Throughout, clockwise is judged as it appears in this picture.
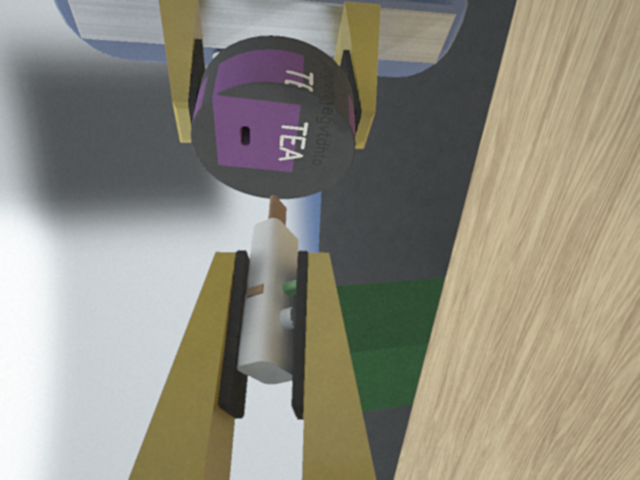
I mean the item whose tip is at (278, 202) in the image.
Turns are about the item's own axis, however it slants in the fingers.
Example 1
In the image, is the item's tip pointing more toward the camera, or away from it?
Away
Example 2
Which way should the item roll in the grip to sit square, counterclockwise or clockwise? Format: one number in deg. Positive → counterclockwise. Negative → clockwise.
-28.9
